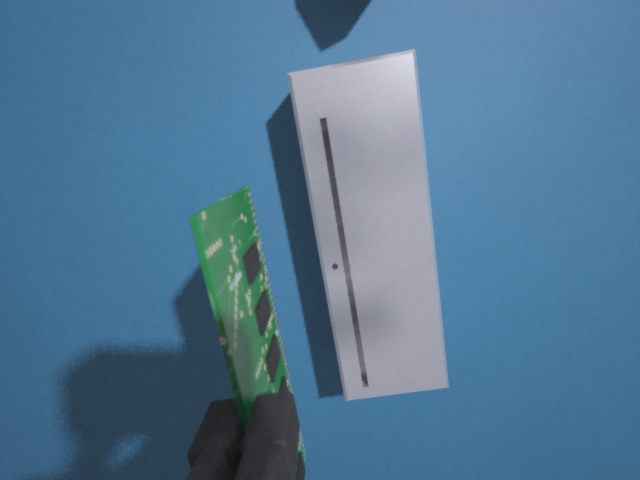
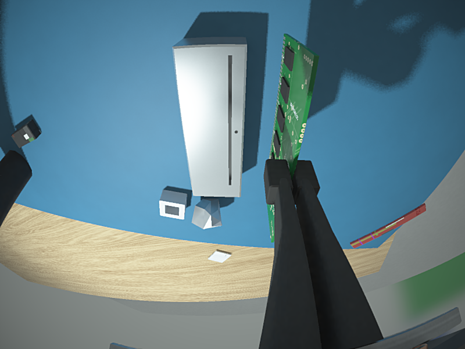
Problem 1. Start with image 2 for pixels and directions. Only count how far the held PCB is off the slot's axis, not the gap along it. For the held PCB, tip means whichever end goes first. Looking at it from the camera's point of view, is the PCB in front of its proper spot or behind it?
front
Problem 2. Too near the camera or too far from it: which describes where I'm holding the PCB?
Too near the camera.
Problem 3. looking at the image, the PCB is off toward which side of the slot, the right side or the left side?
the right side
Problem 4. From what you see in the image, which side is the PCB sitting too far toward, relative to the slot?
The right
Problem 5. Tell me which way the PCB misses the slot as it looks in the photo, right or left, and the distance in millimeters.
Right, 27 millimeters
